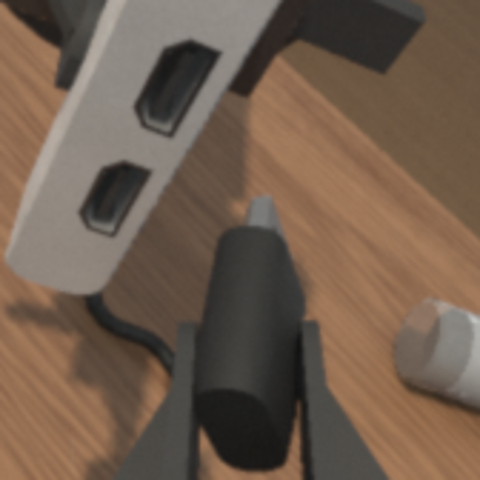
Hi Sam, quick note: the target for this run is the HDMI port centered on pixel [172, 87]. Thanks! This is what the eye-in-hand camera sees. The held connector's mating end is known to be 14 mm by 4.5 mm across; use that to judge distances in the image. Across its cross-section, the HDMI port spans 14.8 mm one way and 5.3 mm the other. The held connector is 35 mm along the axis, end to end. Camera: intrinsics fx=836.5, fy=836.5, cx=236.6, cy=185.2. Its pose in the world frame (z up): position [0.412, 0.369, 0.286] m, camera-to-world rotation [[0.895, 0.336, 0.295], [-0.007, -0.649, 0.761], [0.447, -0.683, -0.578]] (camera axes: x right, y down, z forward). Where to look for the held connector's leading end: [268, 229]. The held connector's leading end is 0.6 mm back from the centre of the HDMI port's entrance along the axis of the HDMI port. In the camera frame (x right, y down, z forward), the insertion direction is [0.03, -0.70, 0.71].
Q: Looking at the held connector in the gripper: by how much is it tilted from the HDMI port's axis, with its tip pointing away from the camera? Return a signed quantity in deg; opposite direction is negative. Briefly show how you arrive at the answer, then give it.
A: Tip at [268, 229]
30 mm back along its center line: [245, 395]
If it were straight, that would be at [268, 402]
The difference has a component of 4.5 px closer to the camera
At about 4.22 px/mm, that's 4.5 / 4.22 = 1.1 mm
Its back end leans asin(1.1 / 30) = 2° that way, so its tip points farther from the camera
=> 2
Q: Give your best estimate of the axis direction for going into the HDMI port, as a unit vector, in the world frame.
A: [0.00, 1.00, 0.08]
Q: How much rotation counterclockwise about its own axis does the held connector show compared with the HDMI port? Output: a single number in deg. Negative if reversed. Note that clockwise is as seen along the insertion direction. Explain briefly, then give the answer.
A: Across its tip, its midline runs from [254, 230] to [282, 227]
Matched to the HDMI port, that would run from [255, 223] to [281, 234]
So it's rolled about 42° counterclockwise
=> 42
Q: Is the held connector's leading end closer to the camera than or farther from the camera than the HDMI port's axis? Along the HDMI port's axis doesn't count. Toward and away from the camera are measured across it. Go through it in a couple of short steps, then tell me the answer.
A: Tip at [268, 229], HDMI port at [172, 87]
Gap along the axis ≈ 0.6 mm
Pushed straight in, it lands at [268, 225]
Its miss has a component of 131.2 px farther from the camera
Scale that way ≈ 5.13 px/mm
Offset = 131.2 / 5.13 = 25.6 mm
=> farther
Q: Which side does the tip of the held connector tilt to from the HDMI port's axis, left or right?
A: right
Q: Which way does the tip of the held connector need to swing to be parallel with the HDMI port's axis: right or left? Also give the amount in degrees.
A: 6° left
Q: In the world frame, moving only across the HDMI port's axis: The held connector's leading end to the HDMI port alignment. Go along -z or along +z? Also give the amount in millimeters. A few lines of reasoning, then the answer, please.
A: Move right ≈ -14.8 mm, along [0.92, -0.03, 0.40]
Move farther from the camera ≈ -25.6 mm, along [0.40, 0.07, -0.91]
z: -14.8 × 0.4 + -25.6 × -0.91 = 17.4 mm
=> 17.4 mm +z
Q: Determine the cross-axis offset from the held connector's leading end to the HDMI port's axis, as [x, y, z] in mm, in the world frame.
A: [-23.8, -1.4, 17.6]
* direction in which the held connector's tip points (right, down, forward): [0.13, -0.67, 0.74]
